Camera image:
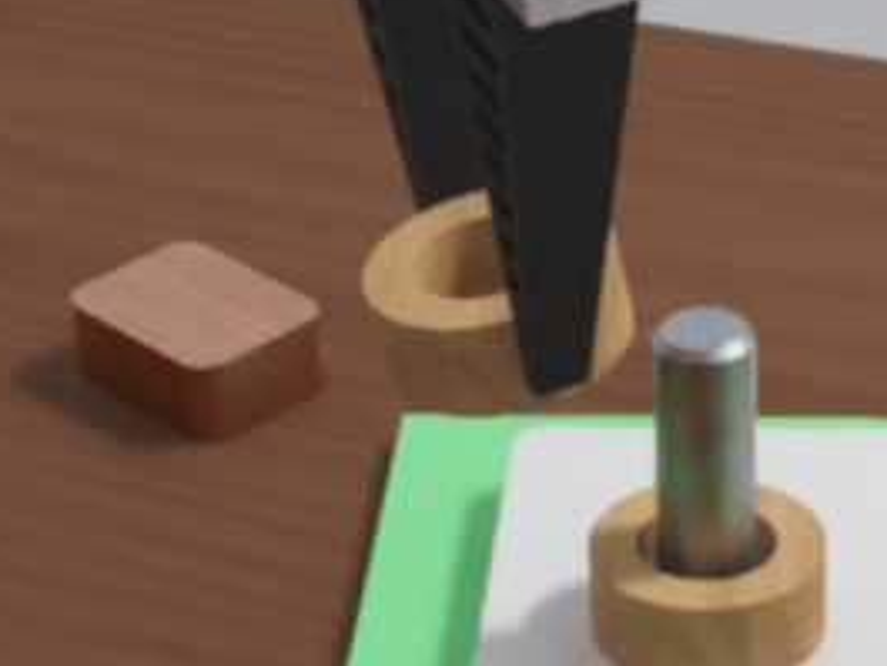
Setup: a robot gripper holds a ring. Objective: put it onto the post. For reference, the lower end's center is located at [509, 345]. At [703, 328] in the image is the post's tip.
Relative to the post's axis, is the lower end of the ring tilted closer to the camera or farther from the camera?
farther

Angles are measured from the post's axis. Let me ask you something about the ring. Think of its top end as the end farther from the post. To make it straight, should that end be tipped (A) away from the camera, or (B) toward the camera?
A

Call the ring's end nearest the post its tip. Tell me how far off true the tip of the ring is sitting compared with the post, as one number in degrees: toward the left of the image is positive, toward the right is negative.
-9°

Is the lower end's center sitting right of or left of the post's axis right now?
left

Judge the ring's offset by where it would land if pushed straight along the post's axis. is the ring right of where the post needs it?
no

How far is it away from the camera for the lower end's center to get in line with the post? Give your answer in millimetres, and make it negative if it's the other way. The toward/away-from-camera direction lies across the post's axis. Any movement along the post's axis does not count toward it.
13.5

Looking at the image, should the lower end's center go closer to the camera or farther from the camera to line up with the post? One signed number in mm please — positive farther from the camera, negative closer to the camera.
13.5

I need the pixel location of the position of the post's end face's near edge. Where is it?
[705, 349]

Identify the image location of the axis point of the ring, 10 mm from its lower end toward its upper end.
[496, 295]

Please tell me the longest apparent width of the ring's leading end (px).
251

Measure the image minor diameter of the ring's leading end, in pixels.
134

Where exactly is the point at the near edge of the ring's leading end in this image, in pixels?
[509, 416]

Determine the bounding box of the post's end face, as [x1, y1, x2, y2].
[661, 308, 745, 349]

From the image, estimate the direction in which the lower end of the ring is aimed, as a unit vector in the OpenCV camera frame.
[0.26, 0.79, 0.56]

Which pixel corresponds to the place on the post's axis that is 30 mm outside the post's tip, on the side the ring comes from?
[701, 168]

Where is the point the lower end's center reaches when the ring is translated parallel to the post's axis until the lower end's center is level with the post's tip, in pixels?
[511, 377]

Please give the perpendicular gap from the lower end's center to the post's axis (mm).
34.6
